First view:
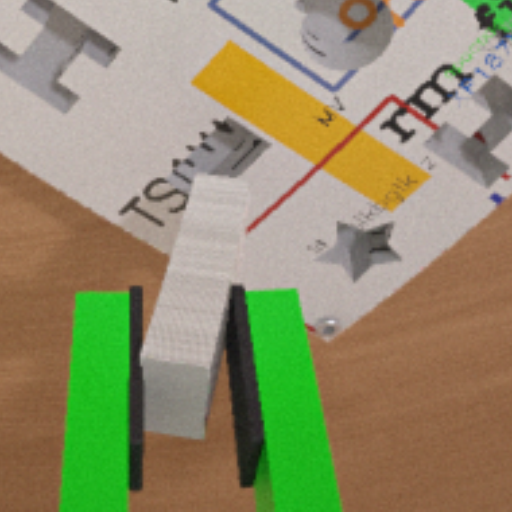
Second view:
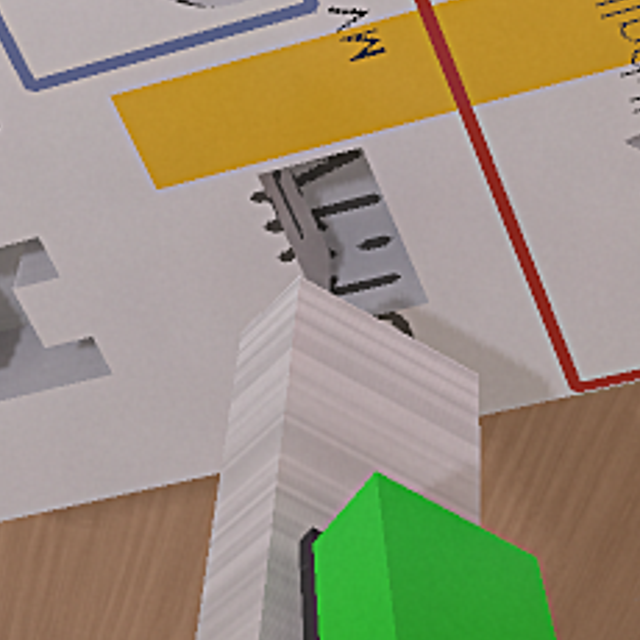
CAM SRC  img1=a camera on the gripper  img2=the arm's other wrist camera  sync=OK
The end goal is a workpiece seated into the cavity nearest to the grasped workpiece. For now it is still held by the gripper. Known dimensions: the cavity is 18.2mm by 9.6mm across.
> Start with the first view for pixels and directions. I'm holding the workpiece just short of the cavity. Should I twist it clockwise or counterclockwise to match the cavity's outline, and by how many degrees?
Clockwise, 35.9 degrees.

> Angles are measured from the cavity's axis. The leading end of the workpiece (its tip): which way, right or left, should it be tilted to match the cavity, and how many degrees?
Left, 7.1°

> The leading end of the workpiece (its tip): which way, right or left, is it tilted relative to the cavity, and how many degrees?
Right, 7.1°

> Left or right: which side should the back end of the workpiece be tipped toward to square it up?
Right

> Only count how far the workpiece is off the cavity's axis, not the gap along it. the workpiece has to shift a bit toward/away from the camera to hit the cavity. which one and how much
toward, 0.7 mm

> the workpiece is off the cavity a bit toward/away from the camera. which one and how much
away, 0.7 mm

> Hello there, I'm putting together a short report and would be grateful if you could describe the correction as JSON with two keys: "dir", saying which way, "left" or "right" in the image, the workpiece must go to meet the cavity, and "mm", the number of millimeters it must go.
{"dir": "left", "mm": 1.1}

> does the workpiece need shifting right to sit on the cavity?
no
